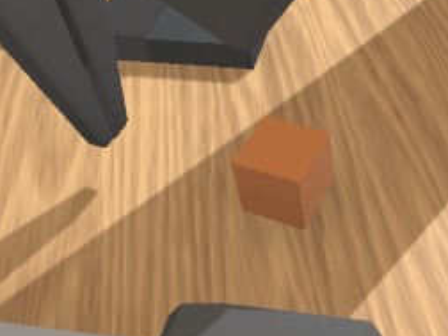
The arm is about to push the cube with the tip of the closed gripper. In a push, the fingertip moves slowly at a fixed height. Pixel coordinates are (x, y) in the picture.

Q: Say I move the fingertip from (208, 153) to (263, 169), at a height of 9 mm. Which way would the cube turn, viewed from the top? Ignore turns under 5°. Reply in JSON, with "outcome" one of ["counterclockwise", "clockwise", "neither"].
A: {"outcome": "neither"}
